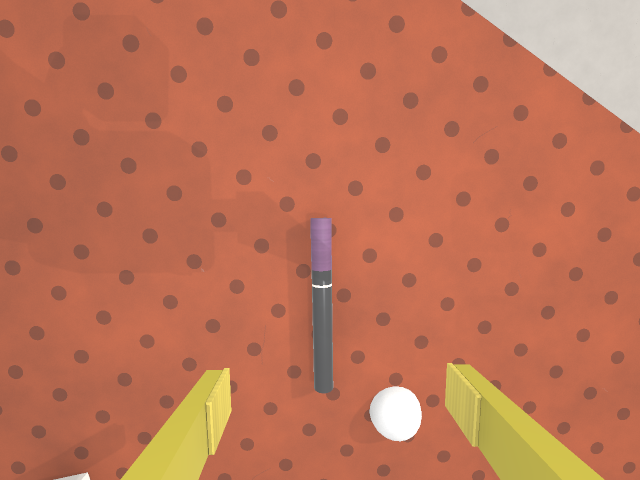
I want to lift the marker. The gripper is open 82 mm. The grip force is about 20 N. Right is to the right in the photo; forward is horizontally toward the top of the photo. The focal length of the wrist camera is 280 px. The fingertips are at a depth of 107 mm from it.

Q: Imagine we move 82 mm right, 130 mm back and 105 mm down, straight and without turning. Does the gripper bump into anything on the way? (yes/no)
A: no
